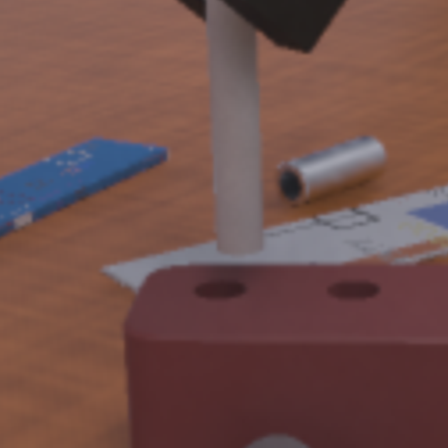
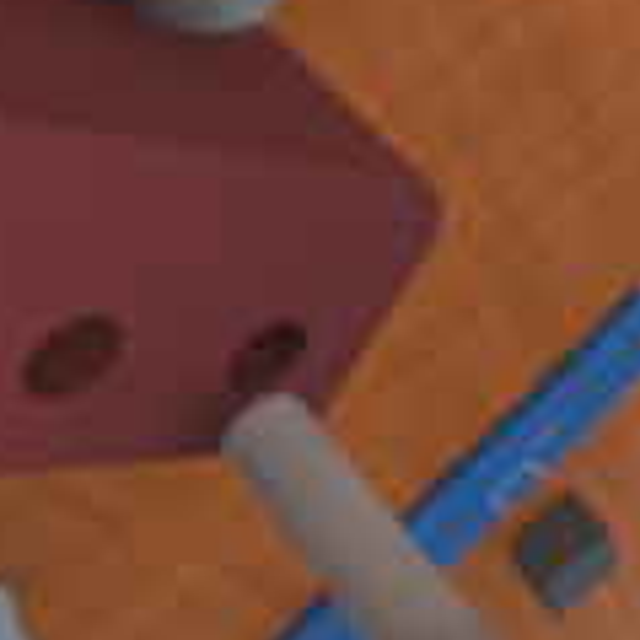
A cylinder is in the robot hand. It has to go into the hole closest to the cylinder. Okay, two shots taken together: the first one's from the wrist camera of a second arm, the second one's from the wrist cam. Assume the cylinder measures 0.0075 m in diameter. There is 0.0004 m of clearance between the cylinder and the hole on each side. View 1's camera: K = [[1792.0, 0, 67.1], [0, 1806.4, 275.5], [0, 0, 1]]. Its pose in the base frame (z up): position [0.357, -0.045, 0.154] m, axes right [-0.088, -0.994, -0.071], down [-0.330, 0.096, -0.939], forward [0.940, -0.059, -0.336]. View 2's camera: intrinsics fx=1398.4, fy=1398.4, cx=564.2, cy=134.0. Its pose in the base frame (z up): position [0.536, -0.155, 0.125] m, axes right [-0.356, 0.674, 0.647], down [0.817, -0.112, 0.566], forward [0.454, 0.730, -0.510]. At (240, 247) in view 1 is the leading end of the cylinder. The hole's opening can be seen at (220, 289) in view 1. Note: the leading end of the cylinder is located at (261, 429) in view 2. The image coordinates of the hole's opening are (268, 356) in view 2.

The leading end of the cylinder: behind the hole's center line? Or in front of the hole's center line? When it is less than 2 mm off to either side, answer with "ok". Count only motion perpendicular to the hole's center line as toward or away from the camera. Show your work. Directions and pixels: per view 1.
View 1: tip at (240, 247), hole at (220, 289)
View 2: tip at (261, 429), hole at (268, 356)
Let g be the gap along the axis, d the offset away from view 1's camera, and s the offset to the right in view 1
s ≈ 3.4 mm
In view 1 it looks 6.4 mm out along the axis: 0.94 g + 0.35 d = 6.4
In view 2 it looks -4.2 mm across the axis (right is positive): -0.77 d - 0.64 s = -4.2
Solving: g = 5.8 mm, d = 2.6 mm
Answer: Behind

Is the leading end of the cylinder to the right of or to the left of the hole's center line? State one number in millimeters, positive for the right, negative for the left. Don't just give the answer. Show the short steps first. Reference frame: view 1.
Tip at (240, 247), hole at (220, 289)
Gap along the axis ≈ 5.8 mm
Pushed straight in, it lands at (242, 282)
Its miss has a component of 21.9 px to the right
Scale that way ≈ 6.4 px/mm
Offset = 21.9 / 6.4 = 3.4 mm
Answer: +3.4

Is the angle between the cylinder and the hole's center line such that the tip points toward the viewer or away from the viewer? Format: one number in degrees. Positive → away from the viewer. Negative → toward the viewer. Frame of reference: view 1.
0
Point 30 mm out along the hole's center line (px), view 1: (211, 101)
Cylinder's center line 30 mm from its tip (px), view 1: (232, 58)
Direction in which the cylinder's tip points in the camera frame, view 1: [0.07, 0.94, 0.34]
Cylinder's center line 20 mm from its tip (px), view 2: (400, 603)
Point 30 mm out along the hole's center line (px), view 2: (477, 607)
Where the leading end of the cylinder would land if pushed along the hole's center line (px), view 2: (225, 384)

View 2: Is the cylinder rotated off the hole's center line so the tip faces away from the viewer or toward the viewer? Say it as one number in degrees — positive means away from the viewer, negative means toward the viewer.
0

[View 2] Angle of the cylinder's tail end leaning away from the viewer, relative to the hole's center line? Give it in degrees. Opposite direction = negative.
0

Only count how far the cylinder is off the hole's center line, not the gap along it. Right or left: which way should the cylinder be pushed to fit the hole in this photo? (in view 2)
It should be pushed to the right.

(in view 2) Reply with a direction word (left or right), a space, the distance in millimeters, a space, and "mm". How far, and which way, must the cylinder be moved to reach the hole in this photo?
right 4.3 mm
